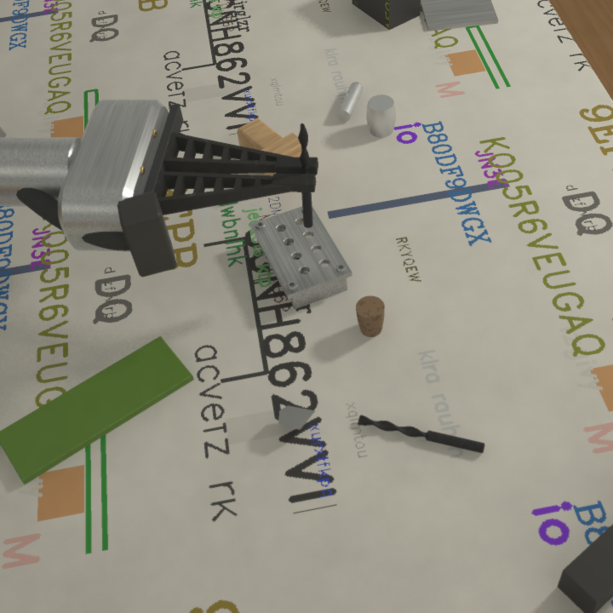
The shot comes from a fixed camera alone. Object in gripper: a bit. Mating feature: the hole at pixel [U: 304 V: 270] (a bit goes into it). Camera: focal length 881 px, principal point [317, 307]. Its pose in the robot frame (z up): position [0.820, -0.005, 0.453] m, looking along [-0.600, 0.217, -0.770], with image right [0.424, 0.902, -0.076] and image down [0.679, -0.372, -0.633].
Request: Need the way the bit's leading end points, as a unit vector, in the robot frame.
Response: [0.07, -0.08, -0.99]
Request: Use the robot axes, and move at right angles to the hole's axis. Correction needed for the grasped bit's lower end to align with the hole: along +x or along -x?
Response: +x
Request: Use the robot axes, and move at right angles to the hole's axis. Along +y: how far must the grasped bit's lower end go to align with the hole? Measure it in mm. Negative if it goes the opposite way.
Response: -8.7
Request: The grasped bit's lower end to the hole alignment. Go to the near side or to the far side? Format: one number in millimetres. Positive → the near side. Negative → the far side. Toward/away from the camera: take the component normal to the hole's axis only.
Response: 9.0
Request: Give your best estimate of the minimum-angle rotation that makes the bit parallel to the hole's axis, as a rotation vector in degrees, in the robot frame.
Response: [4, 4, 0]
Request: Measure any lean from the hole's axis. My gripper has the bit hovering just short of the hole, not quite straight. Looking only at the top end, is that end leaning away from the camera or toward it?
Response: Away from the camera.
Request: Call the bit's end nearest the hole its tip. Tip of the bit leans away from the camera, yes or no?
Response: No
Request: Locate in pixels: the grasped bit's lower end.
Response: [308, 225]
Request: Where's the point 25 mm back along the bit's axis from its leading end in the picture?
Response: [306, 194]
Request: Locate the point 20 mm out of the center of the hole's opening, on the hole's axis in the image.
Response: [301, 249]
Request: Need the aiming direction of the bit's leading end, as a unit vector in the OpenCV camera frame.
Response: [0.04, 0.71, 0.71]
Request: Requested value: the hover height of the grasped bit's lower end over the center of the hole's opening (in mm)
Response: 31.9 mm
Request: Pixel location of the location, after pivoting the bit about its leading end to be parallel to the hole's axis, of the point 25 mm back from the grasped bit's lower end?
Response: [305, 197]
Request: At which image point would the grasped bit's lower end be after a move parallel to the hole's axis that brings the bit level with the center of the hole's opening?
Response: [312, 259]
